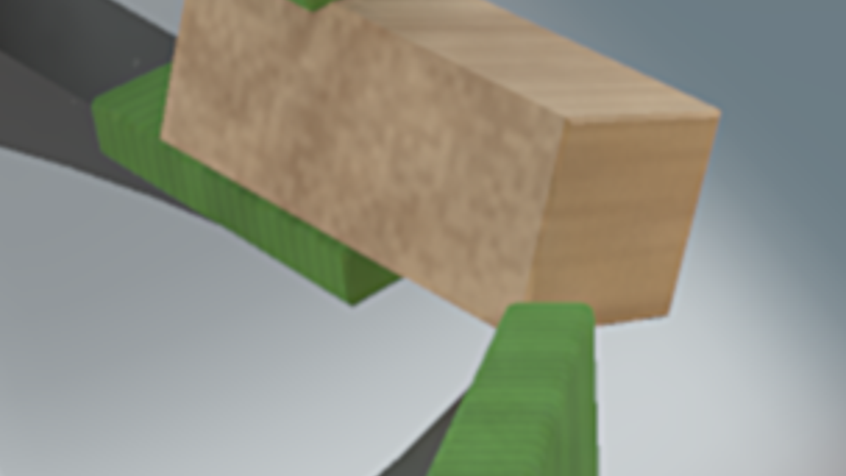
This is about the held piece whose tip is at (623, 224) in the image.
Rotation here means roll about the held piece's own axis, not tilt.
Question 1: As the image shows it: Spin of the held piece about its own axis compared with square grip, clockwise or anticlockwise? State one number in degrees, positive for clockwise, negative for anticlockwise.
+23

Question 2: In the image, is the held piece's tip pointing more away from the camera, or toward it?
Toward

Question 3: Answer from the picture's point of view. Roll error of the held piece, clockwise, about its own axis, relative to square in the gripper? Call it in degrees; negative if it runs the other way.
+23

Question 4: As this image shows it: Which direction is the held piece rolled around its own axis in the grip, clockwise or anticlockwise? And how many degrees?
Clockwise, 23 degrees
